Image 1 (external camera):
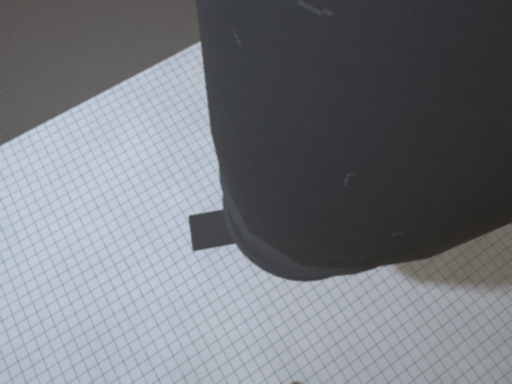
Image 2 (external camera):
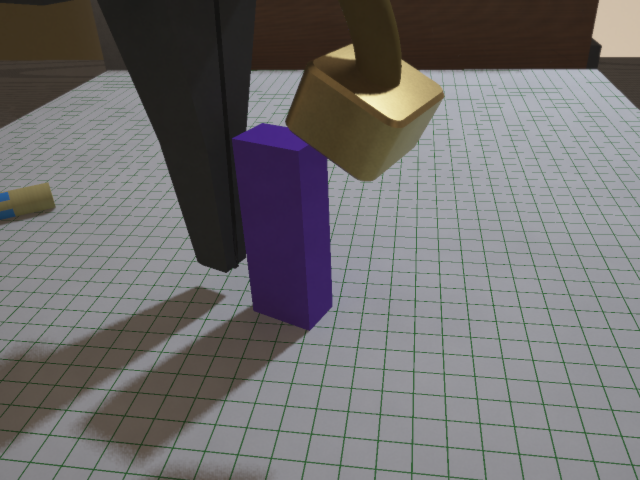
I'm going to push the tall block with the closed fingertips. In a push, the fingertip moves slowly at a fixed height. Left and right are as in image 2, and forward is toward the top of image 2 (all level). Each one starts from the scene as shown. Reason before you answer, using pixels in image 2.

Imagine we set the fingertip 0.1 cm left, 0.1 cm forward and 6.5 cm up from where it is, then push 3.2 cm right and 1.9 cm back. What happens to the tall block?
Center of mass: (286, 229)
Path: (199, 131) to (273, 145)
The push is 7.8 cm up, and the edge of the base is 1.5 cm past the center of mass.
Tipping takes table friction over about 0.2, and most tables have more.
Answer: It starts to tip over.

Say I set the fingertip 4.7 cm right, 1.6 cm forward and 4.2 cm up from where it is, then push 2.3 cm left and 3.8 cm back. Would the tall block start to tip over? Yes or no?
Center of mass: (286, 229)
Path: (318, 163) to (261, 203)
The push is 5.5 cm up, and the edge of the base is 1.1 cm past the center of mass.
Tipping takes table friction over about 0.2, and most tables have more.
Answer: Yes
